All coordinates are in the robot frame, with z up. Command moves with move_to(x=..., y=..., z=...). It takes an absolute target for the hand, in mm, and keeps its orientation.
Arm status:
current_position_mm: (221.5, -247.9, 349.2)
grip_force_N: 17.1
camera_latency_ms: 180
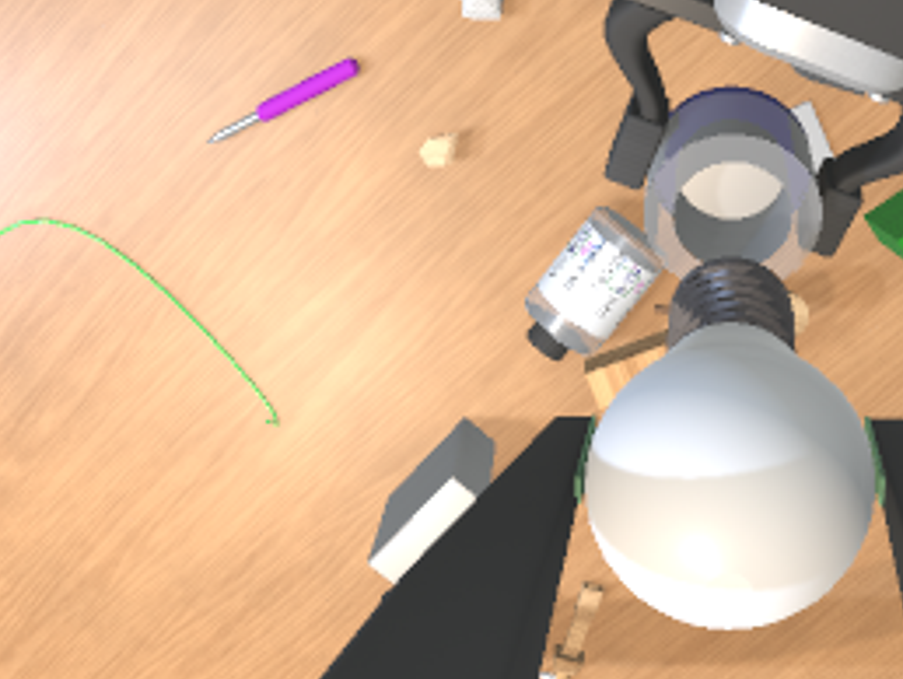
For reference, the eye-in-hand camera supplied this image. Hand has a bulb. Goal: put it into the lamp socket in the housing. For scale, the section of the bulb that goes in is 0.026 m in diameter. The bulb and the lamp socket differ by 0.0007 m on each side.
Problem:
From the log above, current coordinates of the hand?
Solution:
(221.5, -247.9, 349.2)
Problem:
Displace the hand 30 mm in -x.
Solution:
move_to(x=191.5, y=-247.9, z=349.2)
